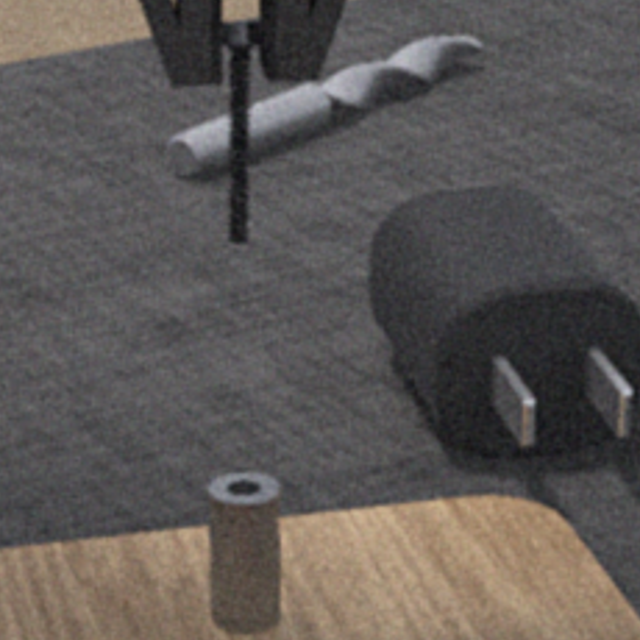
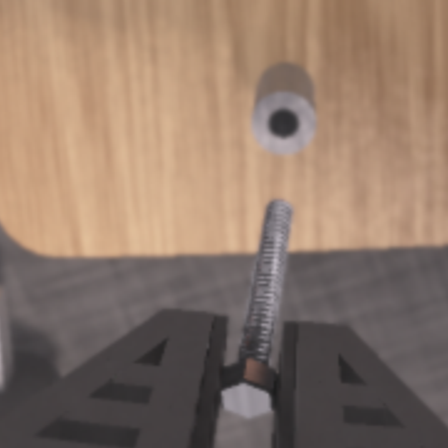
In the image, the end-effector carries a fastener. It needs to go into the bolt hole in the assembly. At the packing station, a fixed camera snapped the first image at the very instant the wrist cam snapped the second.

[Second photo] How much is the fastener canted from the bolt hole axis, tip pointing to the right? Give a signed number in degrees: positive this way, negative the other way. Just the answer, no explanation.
+4
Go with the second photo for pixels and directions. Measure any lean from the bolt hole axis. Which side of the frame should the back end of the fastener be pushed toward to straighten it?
Right
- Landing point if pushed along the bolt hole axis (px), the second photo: (284, 128)
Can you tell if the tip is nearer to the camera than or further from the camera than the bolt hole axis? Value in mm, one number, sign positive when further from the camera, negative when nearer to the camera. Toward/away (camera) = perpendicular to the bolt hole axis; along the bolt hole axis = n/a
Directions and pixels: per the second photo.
+0.6
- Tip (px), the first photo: (238, 247)
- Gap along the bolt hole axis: 29.6 mm
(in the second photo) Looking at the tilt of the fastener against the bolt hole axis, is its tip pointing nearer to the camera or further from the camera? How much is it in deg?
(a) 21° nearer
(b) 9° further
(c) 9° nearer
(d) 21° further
a
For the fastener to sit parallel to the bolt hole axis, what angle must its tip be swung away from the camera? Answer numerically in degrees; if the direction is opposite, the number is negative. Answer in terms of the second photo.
+21
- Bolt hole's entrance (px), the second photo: (283, 123)
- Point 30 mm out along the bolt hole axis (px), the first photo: (240, 245)
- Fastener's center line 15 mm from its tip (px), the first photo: (239, 112)
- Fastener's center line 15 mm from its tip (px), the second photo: (261, 316)
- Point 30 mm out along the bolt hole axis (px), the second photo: (278, 205)
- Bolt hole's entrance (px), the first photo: (244, 488)
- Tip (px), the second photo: (279, 208)
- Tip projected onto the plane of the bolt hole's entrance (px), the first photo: (242, 486)
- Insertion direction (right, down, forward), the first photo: [0.04, 0.93, 0.36]
